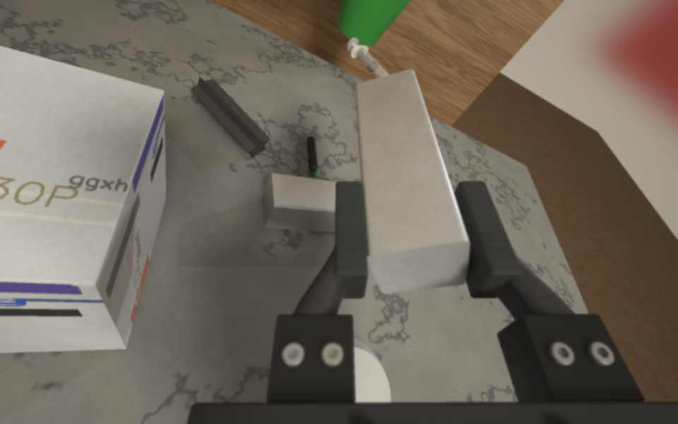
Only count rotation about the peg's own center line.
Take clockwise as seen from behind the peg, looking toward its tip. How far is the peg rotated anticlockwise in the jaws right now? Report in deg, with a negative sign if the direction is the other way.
16
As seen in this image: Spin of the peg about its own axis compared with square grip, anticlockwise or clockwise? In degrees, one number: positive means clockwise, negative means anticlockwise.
-16
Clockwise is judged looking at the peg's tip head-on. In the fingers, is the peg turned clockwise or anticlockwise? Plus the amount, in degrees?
16 degrees clockwise
